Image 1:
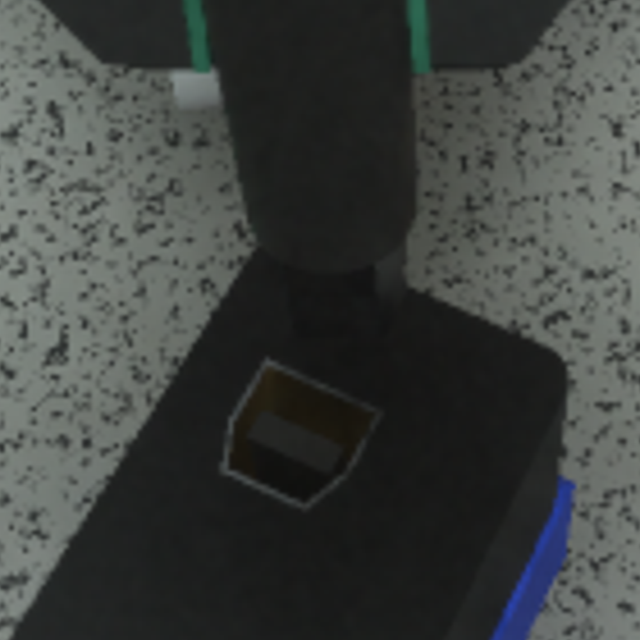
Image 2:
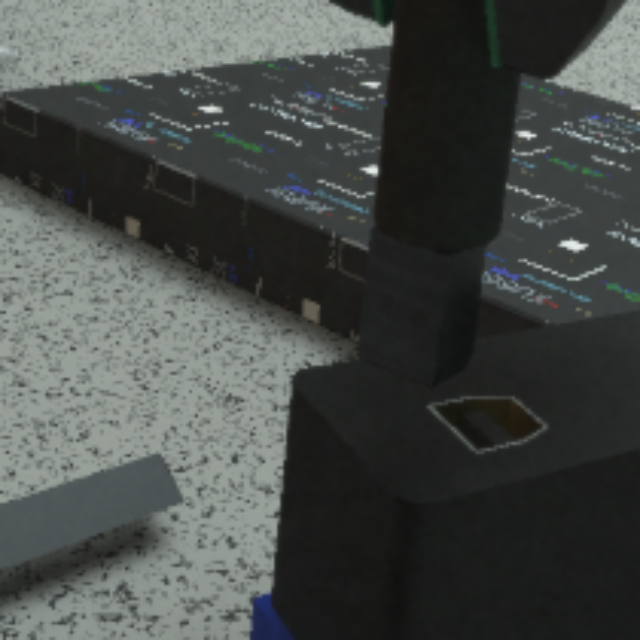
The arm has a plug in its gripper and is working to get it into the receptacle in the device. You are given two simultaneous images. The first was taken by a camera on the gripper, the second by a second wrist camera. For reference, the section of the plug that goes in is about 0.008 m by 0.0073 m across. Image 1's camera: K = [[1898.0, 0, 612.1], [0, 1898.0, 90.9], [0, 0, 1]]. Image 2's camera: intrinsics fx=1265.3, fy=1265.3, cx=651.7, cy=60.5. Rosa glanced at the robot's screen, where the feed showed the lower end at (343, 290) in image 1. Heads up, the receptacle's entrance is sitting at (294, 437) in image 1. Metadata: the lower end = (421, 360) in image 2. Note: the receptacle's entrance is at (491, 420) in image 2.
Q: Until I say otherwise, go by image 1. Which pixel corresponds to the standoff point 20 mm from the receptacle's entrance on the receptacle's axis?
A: (268, 307)

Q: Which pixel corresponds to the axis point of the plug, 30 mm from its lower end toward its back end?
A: (313, 40)

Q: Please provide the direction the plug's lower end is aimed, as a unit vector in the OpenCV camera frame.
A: [-0.06, 0.54, 0.84]

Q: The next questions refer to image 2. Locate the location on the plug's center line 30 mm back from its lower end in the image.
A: (461, 19)

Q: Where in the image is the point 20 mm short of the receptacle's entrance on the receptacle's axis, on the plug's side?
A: (518, 212)

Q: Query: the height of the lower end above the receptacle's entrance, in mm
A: 7.4 mm

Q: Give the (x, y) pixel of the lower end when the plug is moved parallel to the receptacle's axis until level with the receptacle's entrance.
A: (411, 438)

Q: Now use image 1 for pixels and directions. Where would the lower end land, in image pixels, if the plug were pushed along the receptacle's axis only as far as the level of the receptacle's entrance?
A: (349, 338)

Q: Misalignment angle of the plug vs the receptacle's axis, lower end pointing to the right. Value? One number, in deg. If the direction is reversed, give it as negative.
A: 0

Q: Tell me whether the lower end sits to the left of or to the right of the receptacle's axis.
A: right

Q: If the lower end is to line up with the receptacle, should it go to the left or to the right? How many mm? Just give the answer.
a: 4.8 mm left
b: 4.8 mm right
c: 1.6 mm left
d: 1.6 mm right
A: a

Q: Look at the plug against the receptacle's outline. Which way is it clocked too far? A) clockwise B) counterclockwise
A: B

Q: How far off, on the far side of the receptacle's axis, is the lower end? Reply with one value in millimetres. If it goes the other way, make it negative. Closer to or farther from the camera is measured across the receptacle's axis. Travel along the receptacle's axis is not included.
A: +6.6

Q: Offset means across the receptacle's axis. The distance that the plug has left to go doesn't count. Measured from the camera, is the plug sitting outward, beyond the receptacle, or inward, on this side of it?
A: Outward

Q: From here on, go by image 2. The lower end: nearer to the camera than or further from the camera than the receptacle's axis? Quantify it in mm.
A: nearer, 4.5 mm

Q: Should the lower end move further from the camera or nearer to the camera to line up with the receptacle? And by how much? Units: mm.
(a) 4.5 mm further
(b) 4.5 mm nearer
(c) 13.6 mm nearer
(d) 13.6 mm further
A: a
